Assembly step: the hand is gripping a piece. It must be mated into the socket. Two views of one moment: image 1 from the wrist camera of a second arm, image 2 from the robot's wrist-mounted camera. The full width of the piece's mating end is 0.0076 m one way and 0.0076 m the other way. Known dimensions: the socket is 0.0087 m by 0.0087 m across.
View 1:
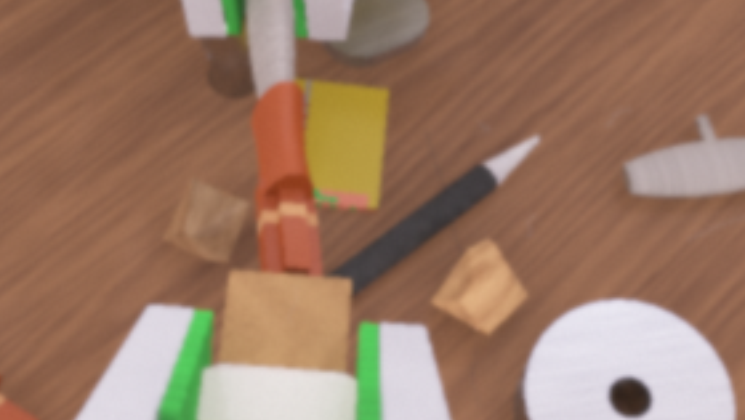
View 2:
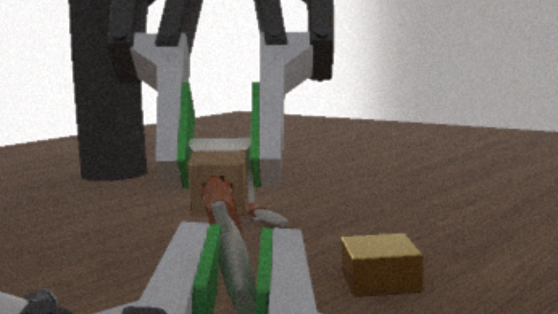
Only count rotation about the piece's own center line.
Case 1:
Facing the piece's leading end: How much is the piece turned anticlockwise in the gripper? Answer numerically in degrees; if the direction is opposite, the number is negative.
-18
